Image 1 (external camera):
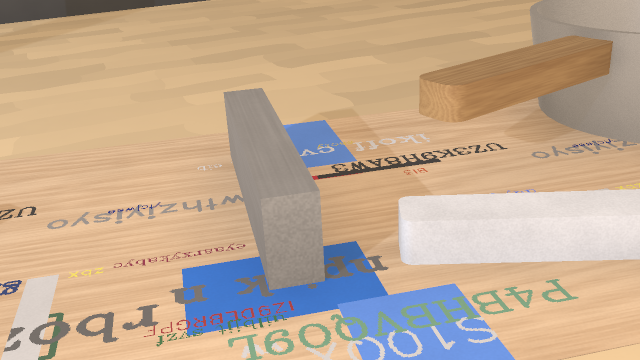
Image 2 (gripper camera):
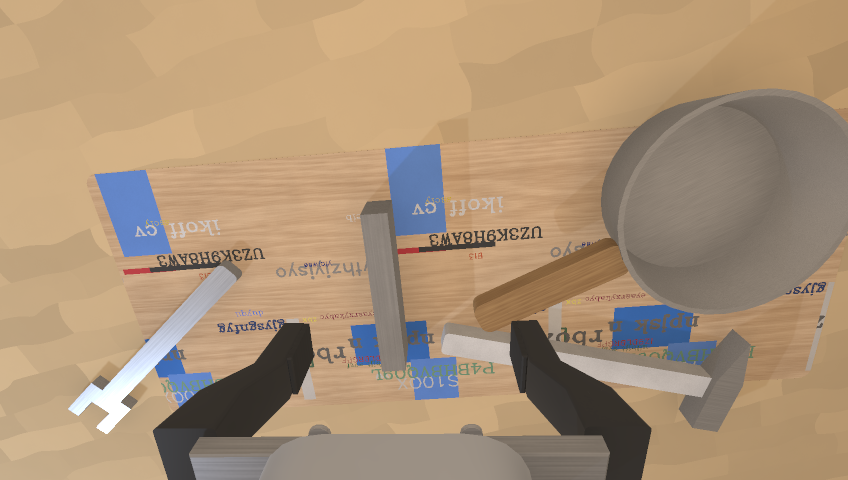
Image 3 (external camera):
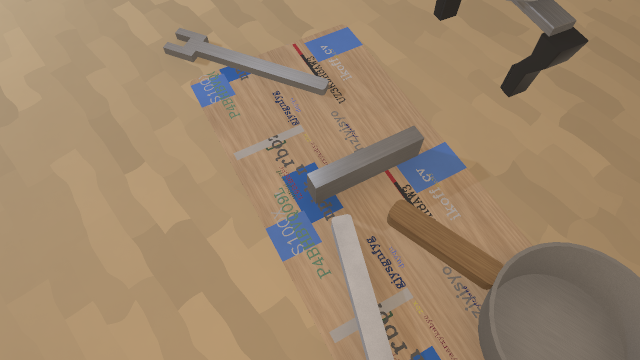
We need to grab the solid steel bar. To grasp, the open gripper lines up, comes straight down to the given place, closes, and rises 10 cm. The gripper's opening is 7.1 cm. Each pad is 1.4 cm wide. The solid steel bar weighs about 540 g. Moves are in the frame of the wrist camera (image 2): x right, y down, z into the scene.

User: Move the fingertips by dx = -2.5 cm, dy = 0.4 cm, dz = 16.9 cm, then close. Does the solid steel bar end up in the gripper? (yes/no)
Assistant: yes
